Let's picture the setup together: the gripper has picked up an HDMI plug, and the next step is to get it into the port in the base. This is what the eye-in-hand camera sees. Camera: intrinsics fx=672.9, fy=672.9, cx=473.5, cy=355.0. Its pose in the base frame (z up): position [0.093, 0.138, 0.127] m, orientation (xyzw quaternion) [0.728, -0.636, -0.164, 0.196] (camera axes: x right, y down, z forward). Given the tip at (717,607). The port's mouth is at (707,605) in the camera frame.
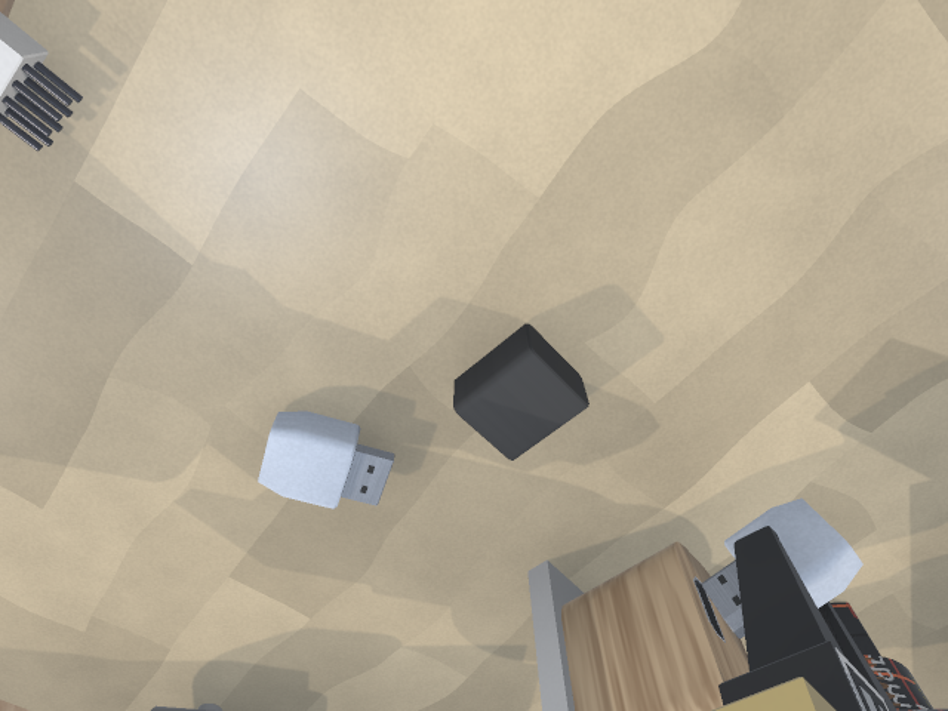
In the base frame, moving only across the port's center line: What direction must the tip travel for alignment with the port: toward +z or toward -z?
-z
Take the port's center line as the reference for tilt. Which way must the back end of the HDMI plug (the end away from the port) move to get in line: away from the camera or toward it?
Toward it
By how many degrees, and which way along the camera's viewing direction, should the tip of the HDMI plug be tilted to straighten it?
9° away from the camera
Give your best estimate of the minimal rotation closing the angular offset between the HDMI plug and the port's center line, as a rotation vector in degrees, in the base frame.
[-7, -8, 3]
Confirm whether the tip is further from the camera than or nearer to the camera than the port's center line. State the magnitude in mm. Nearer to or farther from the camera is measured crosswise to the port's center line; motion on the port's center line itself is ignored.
nearer, 9.2 mm
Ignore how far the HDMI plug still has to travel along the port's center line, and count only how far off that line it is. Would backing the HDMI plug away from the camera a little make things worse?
No
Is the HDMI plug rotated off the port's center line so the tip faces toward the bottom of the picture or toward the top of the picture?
down
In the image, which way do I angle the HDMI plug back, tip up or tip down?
Tip up
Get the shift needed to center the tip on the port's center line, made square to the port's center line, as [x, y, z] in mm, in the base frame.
[-4.3, -4.8, -6.7]
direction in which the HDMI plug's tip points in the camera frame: [-0.78, 0.61, 0.13]
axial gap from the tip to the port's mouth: 3.8 mm
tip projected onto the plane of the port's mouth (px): (701,616)
